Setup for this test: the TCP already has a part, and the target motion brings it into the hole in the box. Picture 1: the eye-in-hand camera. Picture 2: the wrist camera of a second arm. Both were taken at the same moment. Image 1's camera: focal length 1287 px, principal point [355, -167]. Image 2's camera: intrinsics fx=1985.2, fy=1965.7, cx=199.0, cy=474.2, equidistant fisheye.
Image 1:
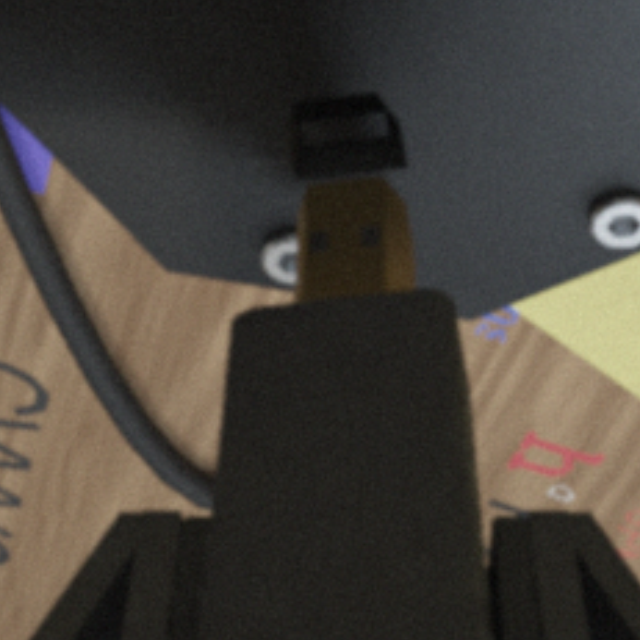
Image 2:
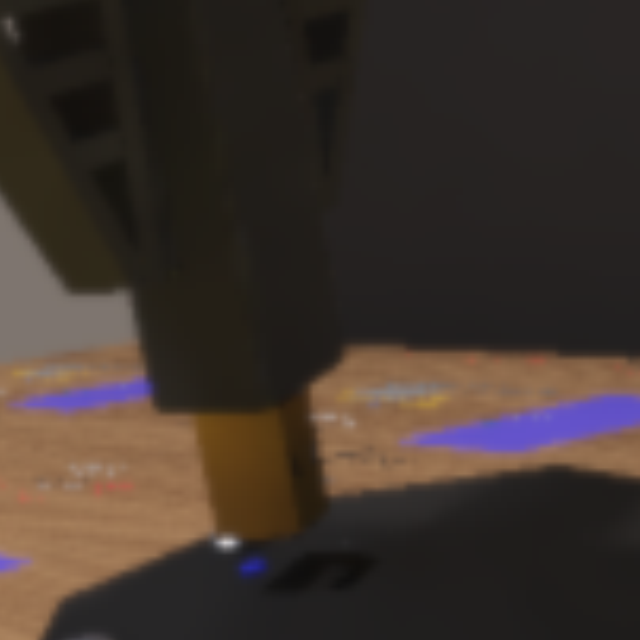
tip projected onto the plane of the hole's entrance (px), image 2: [287, 572]
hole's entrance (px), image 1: [344, 136]

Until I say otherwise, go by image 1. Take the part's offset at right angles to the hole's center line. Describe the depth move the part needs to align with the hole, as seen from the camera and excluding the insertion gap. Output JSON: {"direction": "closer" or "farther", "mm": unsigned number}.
{"direction": "closer", "mm": 3}

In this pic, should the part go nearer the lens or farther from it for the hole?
Nearer
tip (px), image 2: [277, 523]
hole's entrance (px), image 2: [324, 572]
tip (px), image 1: [353, 213]
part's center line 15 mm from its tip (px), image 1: [353, 392]
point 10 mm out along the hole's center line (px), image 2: [304, 460]
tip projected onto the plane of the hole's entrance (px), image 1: [353, 169]
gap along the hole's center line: 4 mm

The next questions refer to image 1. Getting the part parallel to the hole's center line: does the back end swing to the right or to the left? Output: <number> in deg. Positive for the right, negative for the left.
0
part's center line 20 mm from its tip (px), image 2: [234, 294]
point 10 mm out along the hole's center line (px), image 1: [343, 239]

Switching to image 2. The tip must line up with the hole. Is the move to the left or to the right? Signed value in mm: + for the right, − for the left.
3

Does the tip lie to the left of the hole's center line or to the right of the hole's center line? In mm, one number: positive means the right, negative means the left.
-3

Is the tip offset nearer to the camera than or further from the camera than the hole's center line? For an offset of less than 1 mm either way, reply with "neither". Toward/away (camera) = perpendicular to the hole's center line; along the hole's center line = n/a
further

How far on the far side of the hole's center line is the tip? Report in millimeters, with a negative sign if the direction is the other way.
2
